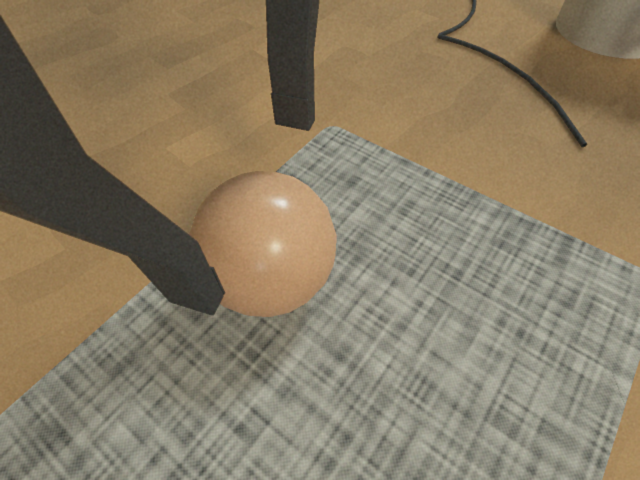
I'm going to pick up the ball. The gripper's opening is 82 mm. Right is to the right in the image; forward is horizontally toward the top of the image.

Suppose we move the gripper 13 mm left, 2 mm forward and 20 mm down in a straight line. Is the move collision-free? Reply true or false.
true
